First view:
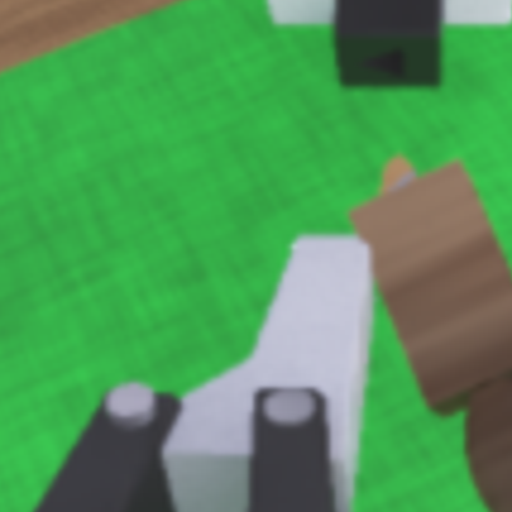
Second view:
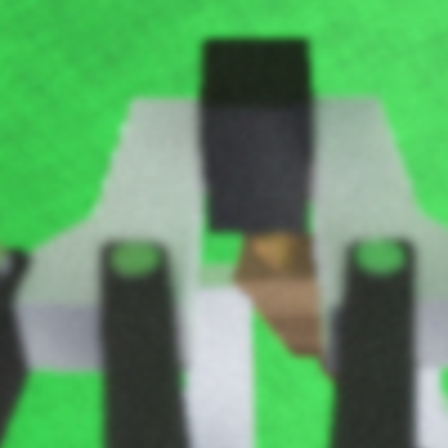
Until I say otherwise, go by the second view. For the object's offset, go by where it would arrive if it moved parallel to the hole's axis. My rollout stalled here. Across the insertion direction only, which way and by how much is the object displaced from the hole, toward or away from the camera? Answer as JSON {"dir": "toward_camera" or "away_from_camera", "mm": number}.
{"dir": "away_from_camera", "mm": 3}

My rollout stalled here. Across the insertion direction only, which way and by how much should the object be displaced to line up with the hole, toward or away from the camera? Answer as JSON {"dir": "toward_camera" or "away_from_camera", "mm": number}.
{"dir": "toward_camera", "mm": 3}

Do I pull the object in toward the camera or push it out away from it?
Pull it in toward the camera, 3 mm.

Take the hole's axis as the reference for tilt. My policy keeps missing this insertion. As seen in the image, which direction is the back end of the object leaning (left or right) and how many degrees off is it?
Right, 22 degrees

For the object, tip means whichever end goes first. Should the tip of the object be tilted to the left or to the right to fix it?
The tip should be tilted to the right.

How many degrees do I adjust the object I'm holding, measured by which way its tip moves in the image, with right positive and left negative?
22°

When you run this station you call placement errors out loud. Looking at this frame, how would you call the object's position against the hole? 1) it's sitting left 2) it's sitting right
2
